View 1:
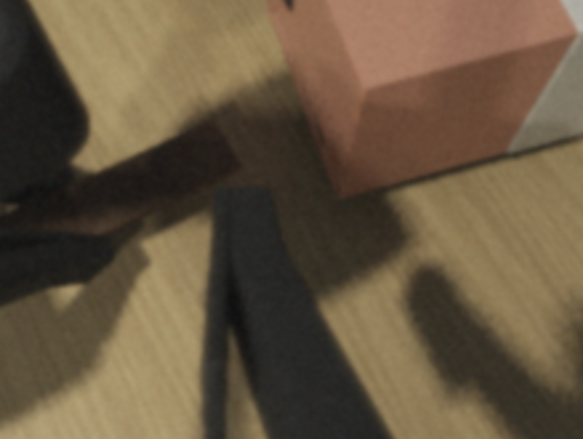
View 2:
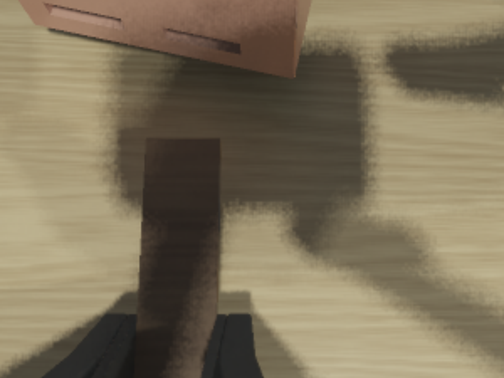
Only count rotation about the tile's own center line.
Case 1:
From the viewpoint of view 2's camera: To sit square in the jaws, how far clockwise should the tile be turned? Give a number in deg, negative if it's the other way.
0
